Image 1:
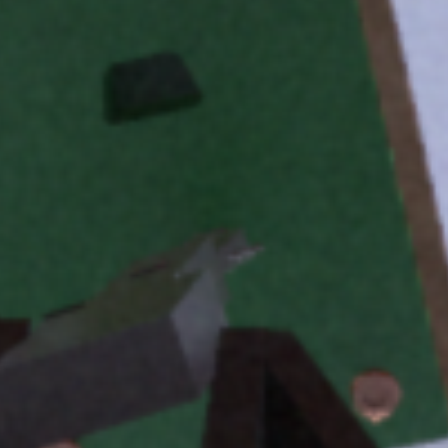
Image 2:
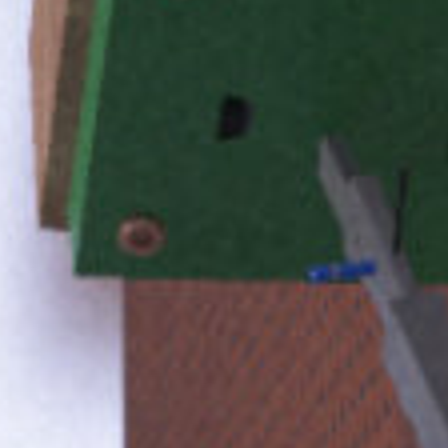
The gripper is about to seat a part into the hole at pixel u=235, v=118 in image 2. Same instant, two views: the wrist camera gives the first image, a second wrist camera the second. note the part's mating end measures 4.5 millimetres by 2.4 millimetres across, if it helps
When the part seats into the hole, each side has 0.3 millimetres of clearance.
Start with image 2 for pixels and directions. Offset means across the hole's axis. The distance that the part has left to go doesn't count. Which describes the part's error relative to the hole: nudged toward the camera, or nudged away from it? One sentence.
It's nudged away from the camera.
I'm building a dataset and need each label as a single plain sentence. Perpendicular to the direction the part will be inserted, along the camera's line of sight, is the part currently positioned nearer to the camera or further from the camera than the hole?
It is positioned further from the camera.
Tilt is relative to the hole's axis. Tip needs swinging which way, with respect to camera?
Away from the camera.
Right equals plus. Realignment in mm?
-7.6 mm
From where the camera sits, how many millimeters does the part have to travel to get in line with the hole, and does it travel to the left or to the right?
7.6 mm, to the left
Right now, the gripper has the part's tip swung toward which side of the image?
Left
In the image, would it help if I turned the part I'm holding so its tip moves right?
Yes
